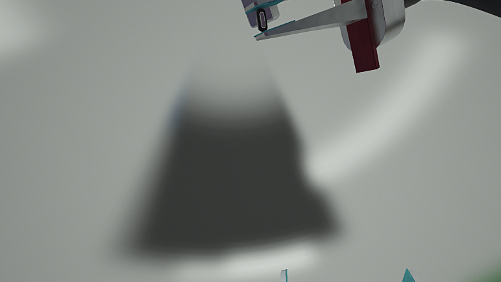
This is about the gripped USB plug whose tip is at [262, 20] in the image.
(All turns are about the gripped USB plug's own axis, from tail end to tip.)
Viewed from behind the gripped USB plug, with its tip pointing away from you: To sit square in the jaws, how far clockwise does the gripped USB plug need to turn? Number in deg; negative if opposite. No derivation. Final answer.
11.8
